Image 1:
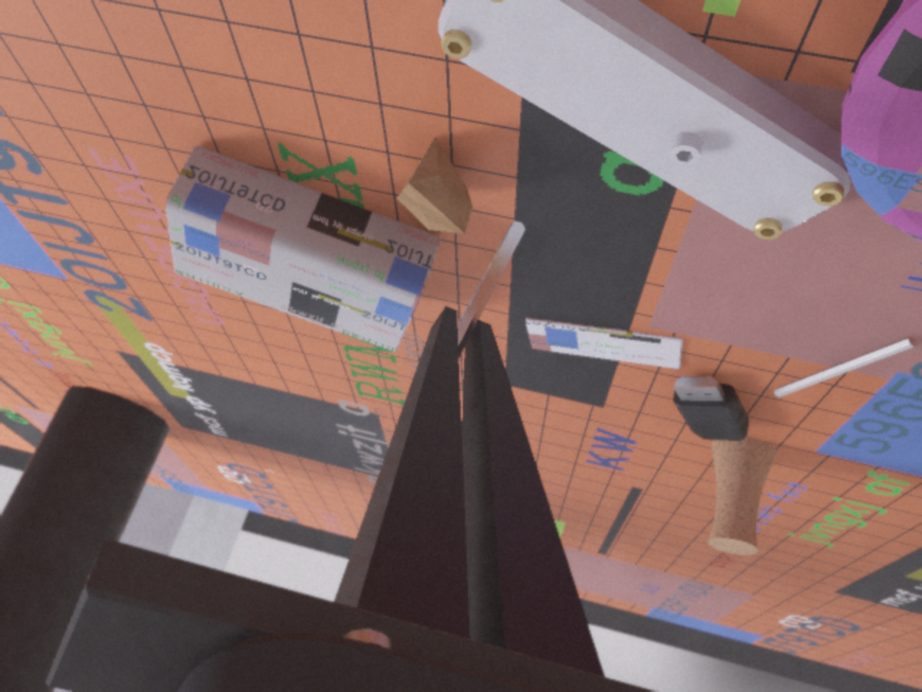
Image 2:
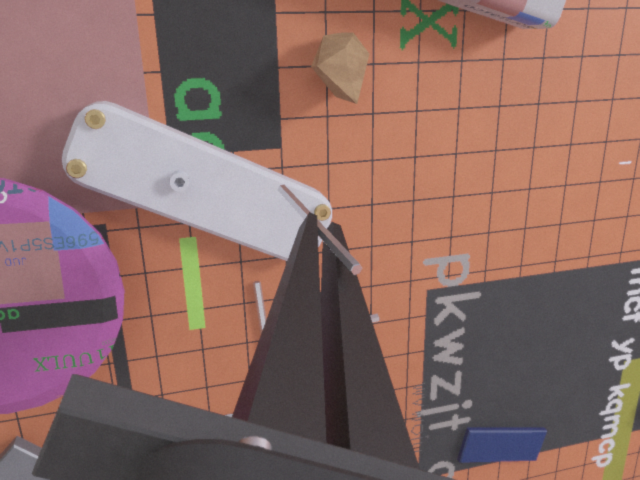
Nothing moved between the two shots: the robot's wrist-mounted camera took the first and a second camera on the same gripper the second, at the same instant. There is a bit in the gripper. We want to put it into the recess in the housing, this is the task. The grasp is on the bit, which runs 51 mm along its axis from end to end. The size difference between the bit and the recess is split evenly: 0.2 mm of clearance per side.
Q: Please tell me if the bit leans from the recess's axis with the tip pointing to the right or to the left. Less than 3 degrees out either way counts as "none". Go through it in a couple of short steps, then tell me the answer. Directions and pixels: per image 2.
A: Tip at x=282, y=188
50 mm back along its center line: x=355, y=268
If it were straight, that would be at x=327, y=244
The difference has a component of 29.8 px to the right
At about 4.34 px/mm, that's 29.8 / 4.34 = 6.9 mm
Its rear end leans asin(6.9 / 50) = 8° that way, so its tip points to the left
So: left

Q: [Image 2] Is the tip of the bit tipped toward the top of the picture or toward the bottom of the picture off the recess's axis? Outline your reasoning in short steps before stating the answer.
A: Tip at x=282, y=188
50 mm back along its center line: x=355, y=268
If it were straight, that would be at x=327, y=244
The difference has a component of 28.1 px toward the bottom of the picture
At about 4.2 px/mm, that's 28.1 / 4.2 = 6.7 mm
Its rear end leans asin(6.7 / 50) = 8° that way, so its tip points toward the top of the picture
So: up

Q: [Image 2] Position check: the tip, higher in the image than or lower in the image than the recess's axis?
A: higher
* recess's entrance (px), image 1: x=684, y=156
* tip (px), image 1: x=518, y=226
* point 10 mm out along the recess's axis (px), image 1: x=677, y=194
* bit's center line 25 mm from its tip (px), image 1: x=470, y=318
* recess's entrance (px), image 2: x=179, y=182
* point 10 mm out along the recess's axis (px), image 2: x=180, y=189
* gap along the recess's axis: 24.4 mm
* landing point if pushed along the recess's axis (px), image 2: x=267, y=171
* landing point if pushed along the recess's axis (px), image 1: x=544, y=134
